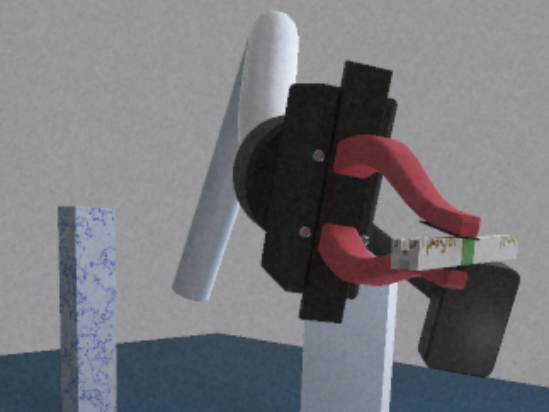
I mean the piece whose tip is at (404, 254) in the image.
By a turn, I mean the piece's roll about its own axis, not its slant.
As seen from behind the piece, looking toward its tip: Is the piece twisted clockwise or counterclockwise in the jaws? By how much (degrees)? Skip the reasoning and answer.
clockwise, 10.9 degrees
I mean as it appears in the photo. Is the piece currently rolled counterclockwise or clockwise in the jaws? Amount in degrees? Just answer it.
counterclockwise, 10.9 degrees
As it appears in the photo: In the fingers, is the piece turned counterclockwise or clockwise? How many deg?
counterclockwise, 10.9 degrees
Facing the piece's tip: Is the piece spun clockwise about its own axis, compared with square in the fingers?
no
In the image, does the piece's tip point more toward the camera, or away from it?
toward
